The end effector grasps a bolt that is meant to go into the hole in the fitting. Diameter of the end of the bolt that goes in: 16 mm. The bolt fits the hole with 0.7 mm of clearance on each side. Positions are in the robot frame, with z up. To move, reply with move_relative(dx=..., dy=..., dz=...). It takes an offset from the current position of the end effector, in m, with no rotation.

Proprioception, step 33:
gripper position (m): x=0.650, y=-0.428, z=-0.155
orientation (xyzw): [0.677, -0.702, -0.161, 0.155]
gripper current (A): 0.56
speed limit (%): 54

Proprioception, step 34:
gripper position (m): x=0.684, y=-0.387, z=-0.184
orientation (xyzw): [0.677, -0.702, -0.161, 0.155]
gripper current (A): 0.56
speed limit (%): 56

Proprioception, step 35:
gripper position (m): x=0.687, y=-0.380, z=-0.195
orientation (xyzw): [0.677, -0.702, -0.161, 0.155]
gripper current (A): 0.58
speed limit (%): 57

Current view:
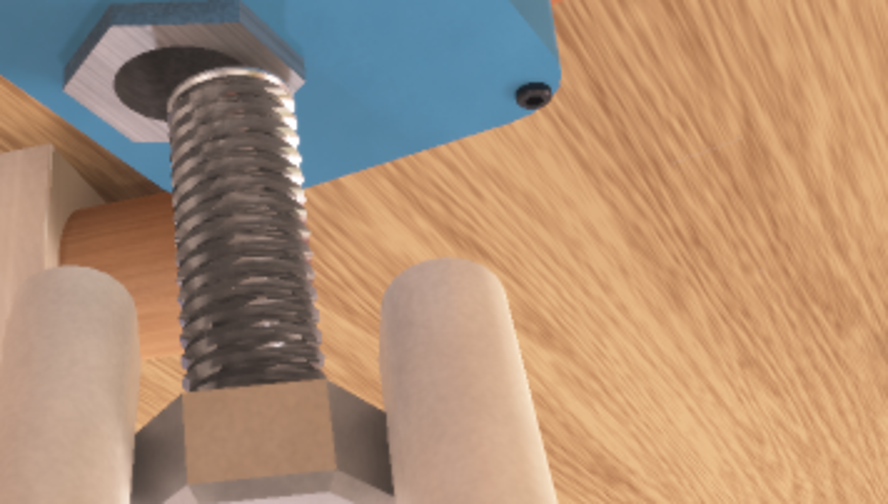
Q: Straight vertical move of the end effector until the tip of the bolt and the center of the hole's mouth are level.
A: move_relative(dx=0.000, dy=0.000, dz=-0.002)

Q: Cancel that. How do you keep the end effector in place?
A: move_relative(dx=0.000, dy=0.000, dz=0.000)
